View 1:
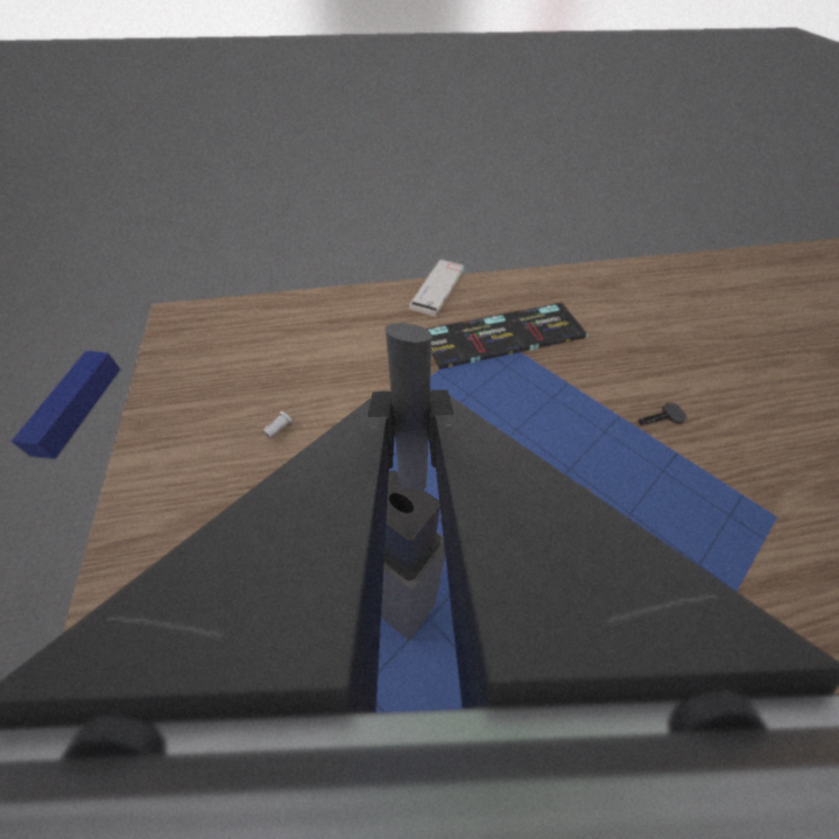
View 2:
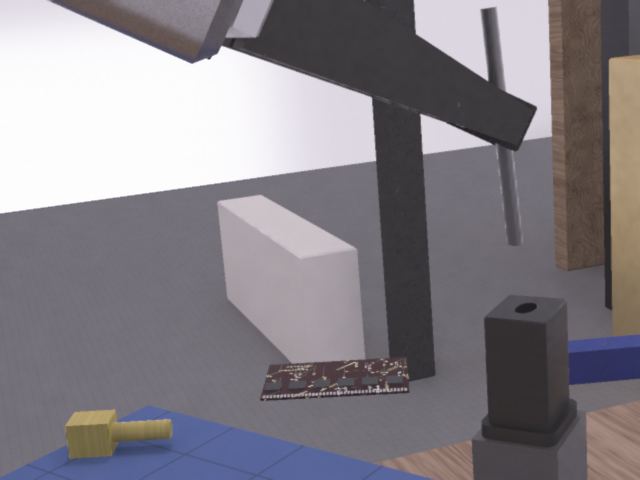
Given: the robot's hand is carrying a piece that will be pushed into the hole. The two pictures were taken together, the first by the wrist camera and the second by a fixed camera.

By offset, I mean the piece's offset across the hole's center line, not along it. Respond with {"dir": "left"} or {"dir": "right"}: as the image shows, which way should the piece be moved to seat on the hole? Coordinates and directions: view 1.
{"dir": "left"}
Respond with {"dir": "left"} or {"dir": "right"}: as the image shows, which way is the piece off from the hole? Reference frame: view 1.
{"dir": "right"}
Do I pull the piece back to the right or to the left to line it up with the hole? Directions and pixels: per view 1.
left
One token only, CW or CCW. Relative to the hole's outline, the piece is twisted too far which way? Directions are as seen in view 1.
CCW
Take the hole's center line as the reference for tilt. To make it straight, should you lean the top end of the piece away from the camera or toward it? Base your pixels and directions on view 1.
away
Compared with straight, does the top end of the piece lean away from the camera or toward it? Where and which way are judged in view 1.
toward
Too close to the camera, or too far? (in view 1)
Too close.
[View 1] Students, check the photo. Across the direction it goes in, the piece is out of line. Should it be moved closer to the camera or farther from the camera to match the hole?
Farther
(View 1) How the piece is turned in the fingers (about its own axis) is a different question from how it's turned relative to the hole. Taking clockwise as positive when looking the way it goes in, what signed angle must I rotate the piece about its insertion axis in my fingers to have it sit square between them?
-16.1°
